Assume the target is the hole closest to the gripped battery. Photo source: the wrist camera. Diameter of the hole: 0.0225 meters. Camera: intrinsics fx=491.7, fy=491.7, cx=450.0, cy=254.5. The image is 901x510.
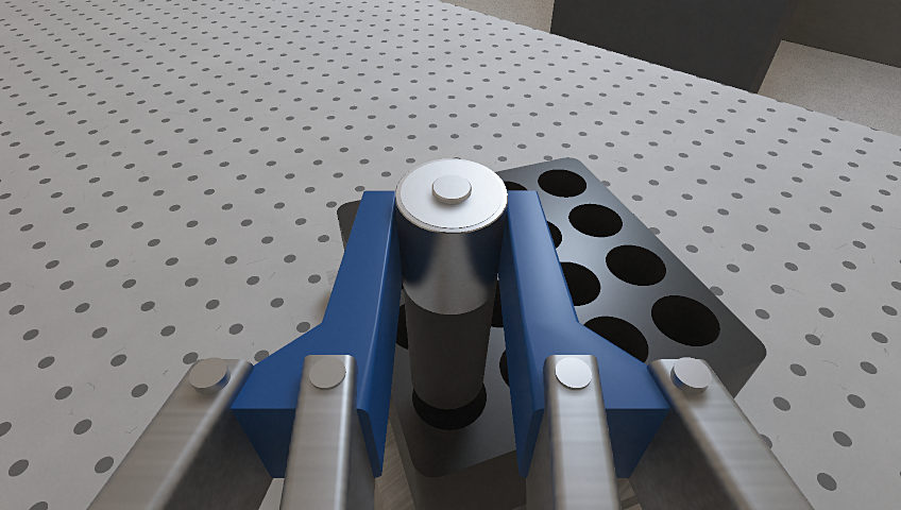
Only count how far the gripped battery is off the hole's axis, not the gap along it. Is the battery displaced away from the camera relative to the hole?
Yes

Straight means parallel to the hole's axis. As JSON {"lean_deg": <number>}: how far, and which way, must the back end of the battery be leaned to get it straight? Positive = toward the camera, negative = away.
{"lean_deg": -4.7}

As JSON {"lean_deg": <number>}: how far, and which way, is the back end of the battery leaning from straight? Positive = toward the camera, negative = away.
{"lean_deg": 4.7}

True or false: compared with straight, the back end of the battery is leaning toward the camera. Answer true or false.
true
